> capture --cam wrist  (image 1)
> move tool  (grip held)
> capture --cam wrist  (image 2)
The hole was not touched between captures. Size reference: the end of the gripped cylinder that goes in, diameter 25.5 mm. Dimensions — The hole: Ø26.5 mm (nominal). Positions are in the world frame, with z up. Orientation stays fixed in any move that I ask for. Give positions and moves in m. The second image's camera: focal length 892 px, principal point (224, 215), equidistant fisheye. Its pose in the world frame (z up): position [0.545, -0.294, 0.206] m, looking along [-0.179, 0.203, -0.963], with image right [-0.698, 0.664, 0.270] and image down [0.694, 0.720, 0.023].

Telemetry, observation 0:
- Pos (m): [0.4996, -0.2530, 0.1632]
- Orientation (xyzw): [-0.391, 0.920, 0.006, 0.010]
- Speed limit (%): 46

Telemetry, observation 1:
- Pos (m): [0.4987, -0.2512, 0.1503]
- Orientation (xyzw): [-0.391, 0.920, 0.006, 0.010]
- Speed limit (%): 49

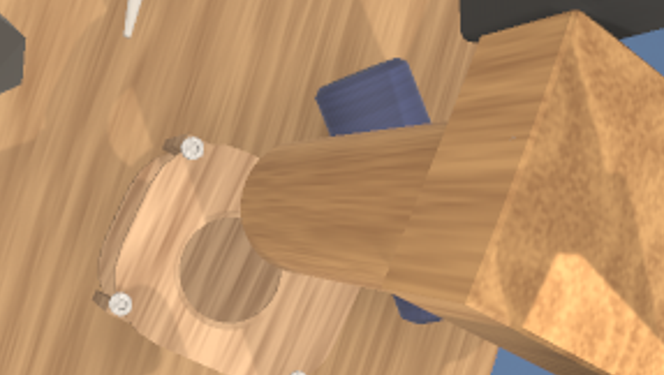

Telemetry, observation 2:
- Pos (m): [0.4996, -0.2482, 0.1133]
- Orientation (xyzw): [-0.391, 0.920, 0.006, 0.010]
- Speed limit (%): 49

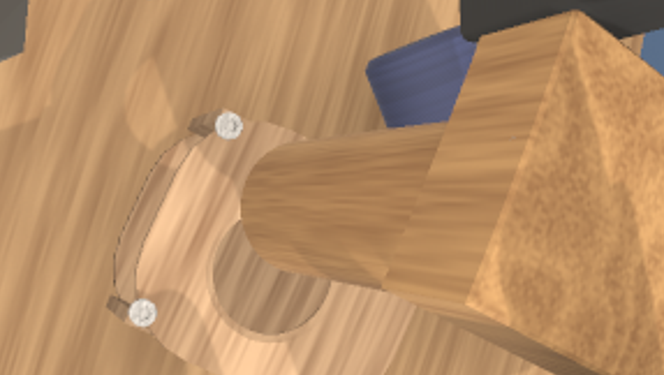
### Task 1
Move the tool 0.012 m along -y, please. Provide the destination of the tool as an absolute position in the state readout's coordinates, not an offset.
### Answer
[0.4996, -0.2602, 0.1133]
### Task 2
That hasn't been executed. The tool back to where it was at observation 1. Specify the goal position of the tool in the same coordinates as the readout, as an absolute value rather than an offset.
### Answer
[0.4987, -0.2512, 0.1503]
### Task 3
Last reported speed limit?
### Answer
49%
